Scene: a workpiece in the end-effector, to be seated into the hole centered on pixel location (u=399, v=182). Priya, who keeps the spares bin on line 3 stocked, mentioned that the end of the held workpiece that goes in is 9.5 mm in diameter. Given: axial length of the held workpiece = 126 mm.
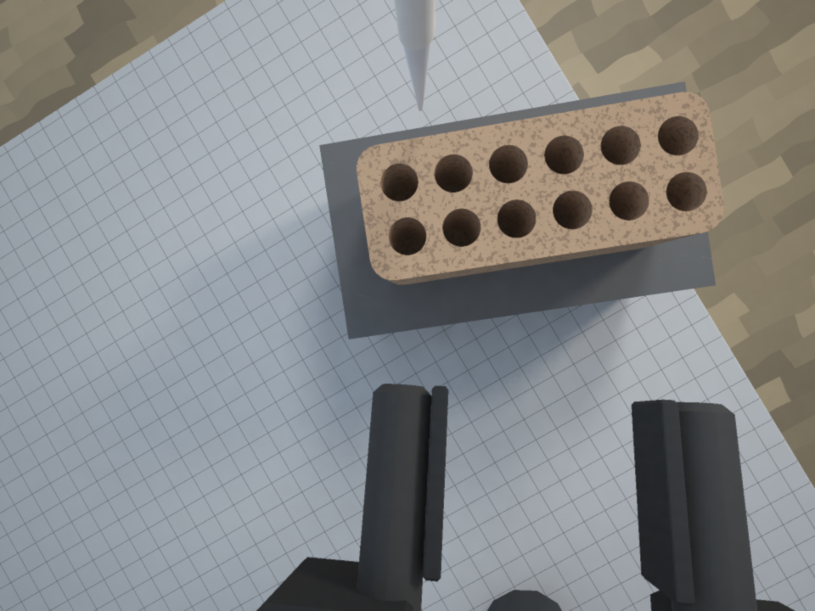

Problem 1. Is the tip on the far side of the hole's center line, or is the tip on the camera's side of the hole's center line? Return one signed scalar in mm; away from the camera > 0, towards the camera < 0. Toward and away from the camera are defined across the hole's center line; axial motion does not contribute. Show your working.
Tip at (420, 108), hole at (399, 182)
Gap along the axis ≈ 7.5 mm
Pushed straight in, it lands at (421, 116)
Its miss has a component of 61.4 px away from the camera
Scale that way ≈ 2.33 px/mm
Offset = 61.4 / 2.33 = 26.4 mm
Answer: +26.4

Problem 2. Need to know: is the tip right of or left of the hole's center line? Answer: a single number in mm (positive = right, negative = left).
+13.2

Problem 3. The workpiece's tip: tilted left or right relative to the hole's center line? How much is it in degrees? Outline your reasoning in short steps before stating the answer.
Tip at (420, 108)
50 mm back along its center line: (416, 35)
If it were straight, that would be at (415, 34)
The difference has a component of 0.5 px right
At about 3.39 px/mm, that's 0.5 / 3.39 = 0.1 mm
Its back end leans asin(0.1 / 50) = 0° that way
Answer: 0 degrees

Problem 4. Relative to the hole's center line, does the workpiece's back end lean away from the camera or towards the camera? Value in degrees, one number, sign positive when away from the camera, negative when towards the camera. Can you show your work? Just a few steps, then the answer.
If it were straight, the workpiece would be seen about 24° from end-on
It's seen about 24° from end-on
Its back end leans 24 - 24 = 0°
Answer: 0
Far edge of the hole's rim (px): (396, 163)
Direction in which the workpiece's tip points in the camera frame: [0.05, -0.01, 1.00]
